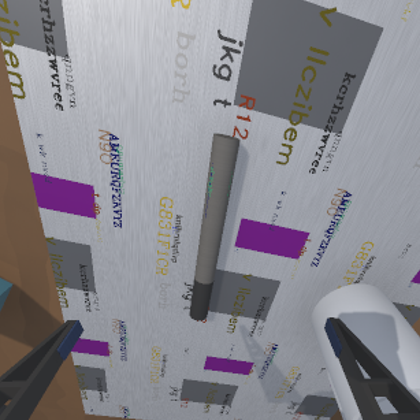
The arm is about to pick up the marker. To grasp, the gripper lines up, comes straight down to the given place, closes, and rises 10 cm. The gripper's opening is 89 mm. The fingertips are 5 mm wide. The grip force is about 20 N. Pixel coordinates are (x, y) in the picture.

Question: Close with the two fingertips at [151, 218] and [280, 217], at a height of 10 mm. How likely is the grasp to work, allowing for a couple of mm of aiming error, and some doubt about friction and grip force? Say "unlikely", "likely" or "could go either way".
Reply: could go either way
